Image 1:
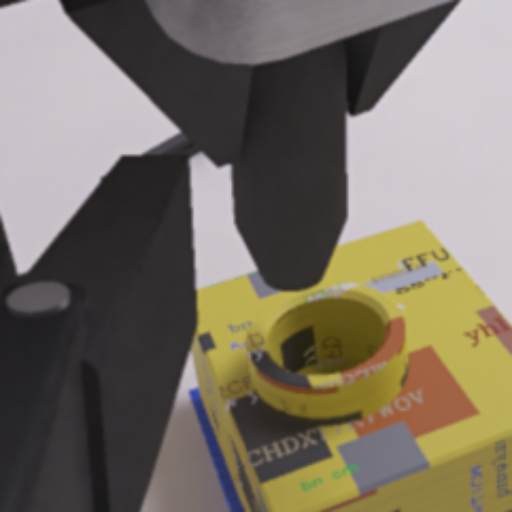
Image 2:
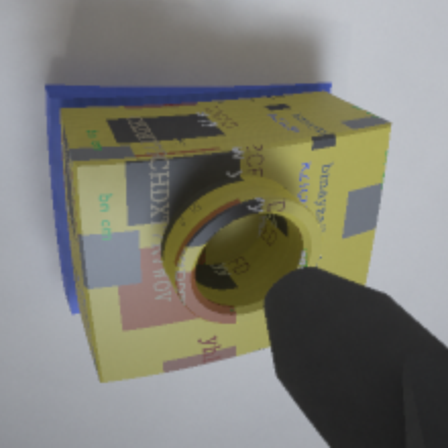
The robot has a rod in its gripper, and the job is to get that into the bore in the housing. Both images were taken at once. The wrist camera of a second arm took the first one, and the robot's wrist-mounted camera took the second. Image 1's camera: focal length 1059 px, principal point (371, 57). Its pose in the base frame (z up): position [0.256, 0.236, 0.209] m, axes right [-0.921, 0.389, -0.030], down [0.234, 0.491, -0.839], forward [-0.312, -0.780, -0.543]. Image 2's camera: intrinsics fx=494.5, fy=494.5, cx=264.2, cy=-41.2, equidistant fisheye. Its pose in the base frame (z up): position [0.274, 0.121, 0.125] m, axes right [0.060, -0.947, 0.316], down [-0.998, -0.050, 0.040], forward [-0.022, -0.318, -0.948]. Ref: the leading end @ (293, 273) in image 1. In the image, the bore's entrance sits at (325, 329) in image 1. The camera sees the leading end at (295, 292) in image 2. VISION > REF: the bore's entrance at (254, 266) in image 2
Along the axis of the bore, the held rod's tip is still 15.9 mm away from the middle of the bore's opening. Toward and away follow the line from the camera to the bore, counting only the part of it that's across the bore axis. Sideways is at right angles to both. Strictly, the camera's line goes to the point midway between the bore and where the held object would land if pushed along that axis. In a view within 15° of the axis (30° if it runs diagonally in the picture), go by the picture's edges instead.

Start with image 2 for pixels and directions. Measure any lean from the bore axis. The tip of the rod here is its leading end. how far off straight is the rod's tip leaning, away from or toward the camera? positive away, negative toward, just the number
-5°
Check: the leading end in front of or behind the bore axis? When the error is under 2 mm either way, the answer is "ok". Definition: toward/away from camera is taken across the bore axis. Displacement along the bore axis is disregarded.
in front
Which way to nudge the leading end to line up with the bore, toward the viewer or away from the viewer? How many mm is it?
4.3 mm away
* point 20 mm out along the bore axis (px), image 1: (314, 248)
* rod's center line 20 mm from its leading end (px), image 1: (289, 183)
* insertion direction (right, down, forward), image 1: [0.09, 0.90, 0.42]
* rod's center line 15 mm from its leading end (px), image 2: (345, 350)
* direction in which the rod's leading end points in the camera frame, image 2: [-0.45, -0.14, 0.88]
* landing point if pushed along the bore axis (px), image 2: (254, 247)
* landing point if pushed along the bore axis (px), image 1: (302, 338)
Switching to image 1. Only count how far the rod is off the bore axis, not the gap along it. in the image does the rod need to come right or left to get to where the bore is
right
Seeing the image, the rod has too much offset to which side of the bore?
The left
